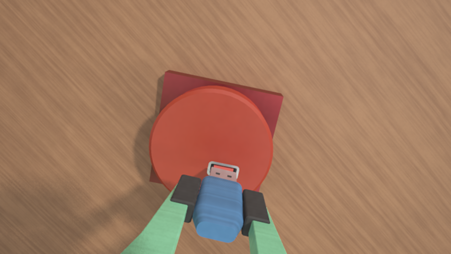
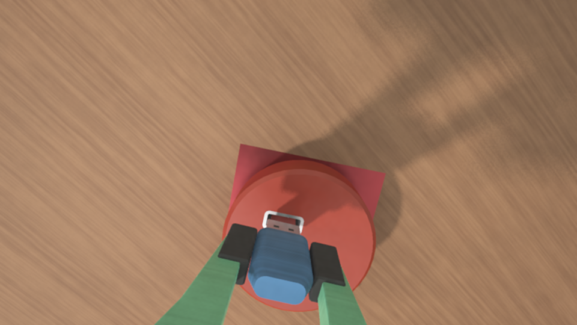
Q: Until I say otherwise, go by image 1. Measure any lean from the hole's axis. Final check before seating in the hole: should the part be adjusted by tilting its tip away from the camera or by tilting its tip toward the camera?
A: It should be adjusted by tilting its tip 2° away from the camera.
